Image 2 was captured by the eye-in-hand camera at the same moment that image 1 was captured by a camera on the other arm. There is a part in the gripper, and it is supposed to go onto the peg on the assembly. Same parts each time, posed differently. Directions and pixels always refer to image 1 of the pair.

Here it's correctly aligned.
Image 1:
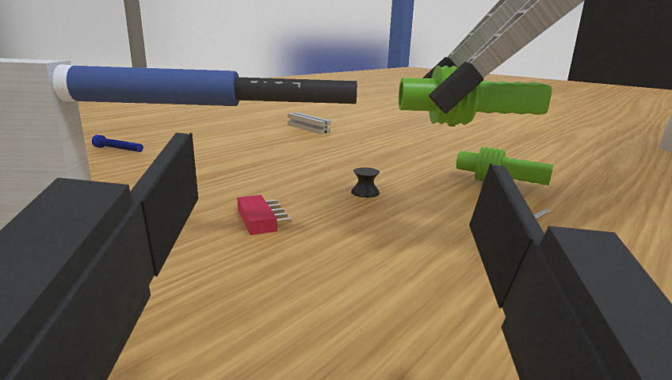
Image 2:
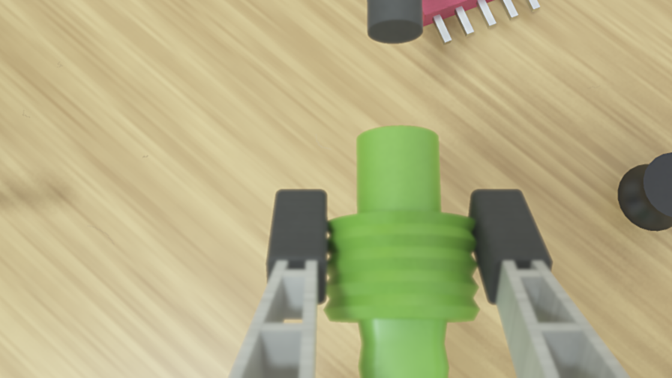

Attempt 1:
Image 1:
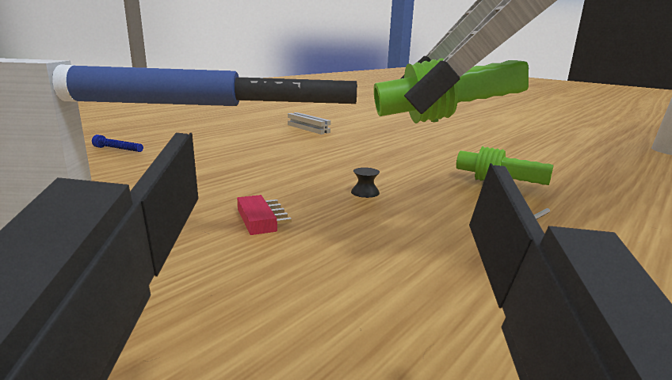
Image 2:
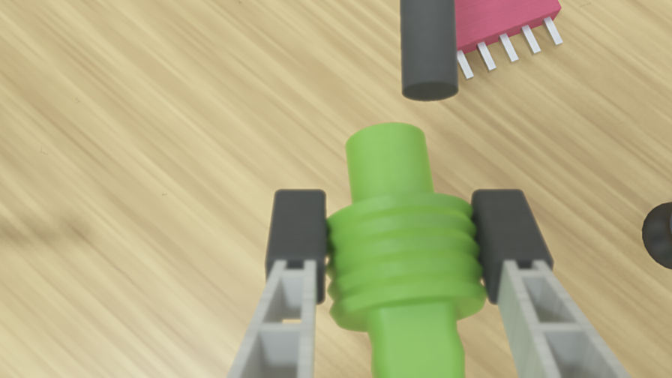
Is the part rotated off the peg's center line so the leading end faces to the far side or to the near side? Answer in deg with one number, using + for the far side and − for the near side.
-4
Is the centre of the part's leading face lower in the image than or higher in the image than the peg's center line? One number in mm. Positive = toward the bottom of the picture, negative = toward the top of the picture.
+3.3
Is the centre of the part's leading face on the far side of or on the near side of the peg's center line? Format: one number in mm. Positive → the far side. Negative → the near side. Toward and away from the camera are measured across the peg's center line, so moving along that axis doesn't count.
-8.7

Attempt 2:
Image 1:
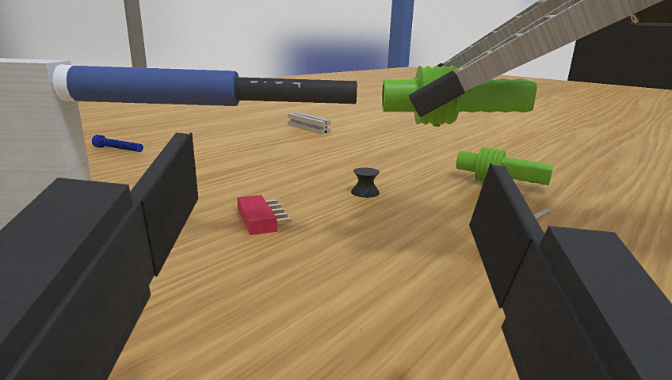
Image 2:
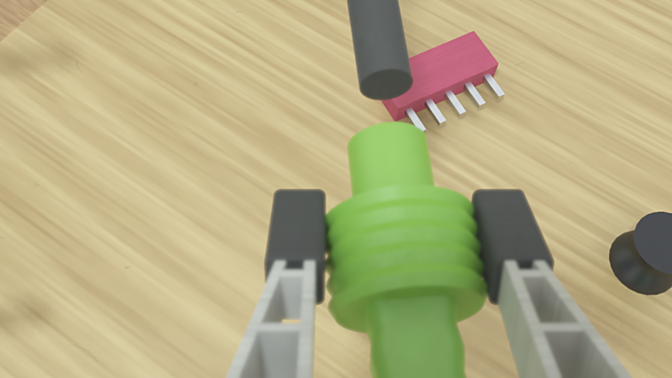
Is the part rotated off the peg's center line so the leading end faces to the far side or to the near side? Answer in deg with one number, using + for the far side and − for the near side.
+2
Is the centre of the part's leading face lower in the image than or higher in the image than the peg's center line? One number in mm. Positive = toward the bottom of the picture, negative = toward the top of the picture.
+1.1
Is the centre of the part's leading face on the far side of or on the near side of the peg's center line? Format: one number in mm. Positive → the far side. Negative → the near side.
-1.5

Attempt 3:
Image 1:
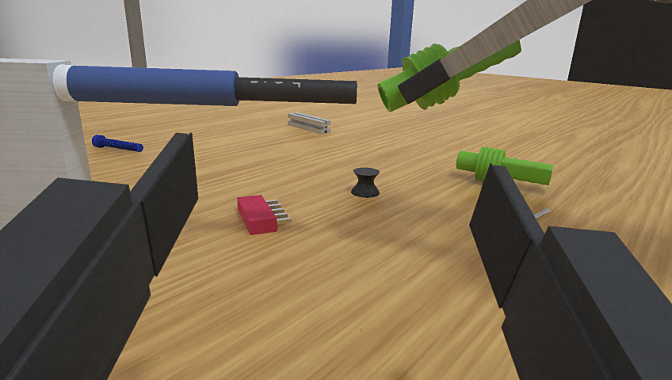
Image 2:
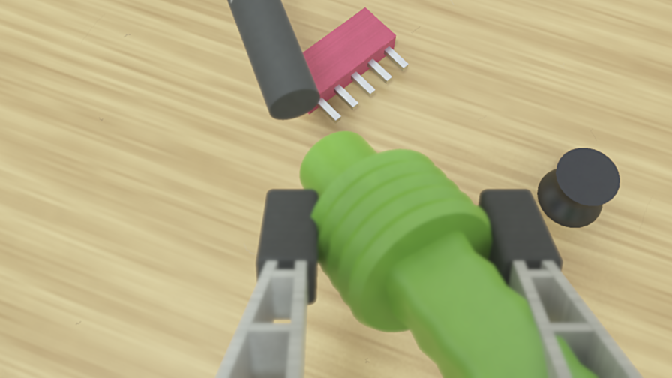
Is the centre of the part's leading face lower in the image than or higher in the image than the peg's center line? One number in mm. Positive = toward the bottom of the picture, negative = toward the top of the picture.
+2.2
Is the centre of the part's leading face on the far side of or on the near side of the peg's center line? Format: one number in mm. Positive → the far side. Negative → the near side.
+3.9

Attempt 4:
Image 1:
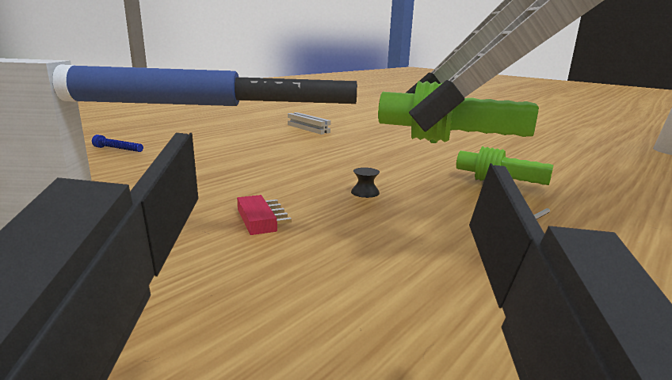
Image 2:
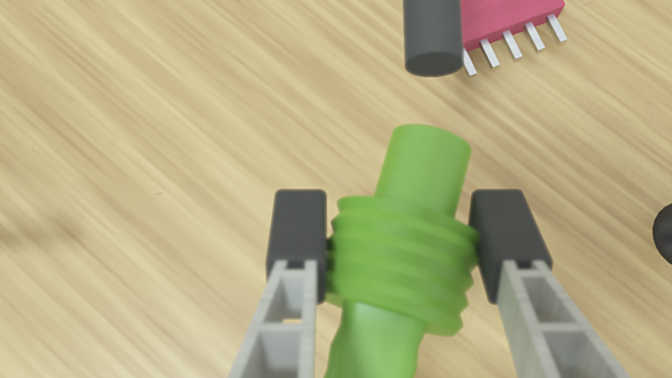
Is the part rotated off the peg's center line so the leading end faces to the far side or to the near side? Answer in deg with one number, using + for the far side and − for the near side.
+17
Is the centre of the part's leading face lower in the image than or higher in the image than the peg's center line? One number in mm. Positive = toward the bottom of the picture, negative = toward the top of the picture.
+7.1
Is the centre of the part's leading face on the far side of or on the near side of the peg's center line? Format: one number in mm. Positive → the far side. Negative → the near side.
+1.1

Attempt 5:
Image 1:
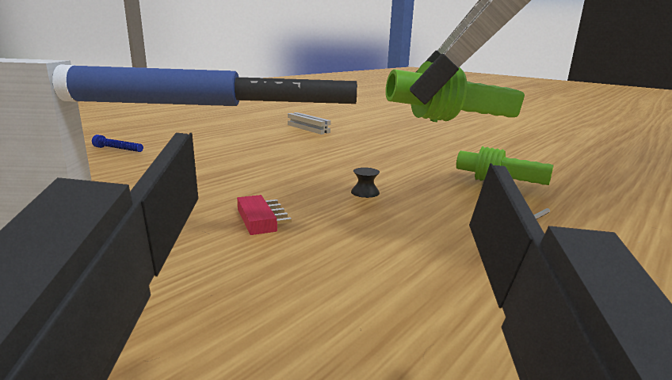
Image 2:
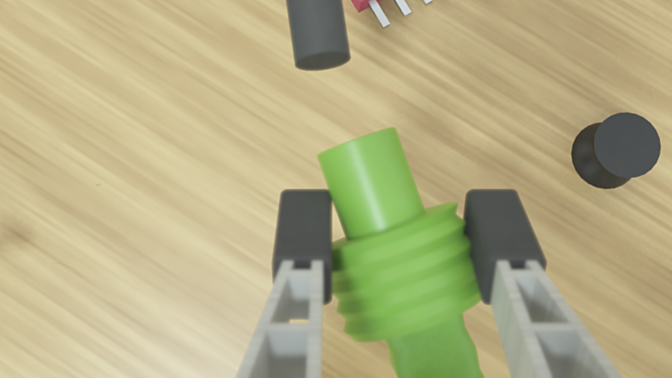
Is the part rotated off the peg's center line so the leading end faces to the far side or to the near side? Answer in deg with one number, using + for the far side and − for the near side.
-12
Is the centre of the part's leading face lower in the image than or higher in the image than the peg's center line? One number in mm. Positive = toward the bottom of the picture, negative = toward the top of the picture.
-4.1
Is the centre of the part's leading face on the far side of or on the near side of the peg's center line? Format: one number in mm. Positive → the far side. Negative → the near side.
+3.4
